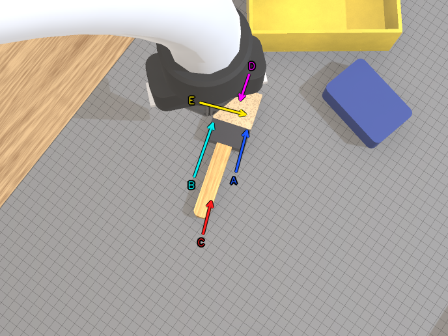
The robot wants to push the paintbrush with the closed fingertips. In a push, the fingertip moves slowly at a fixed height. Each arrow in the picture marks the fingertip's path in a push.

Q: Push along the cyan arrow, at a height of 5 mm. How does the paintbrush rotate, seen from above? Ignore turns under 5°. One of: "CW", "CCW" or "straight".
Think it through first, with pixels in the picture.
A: The push goes from [194, 176] to [212, 123].
In the picture, it goes mostly up.
The center of mass is at [226, 141].
The push's line passes left of the center of mass.
Pushing up, left of the center of mass, turns it clockwise.
Answer: CW
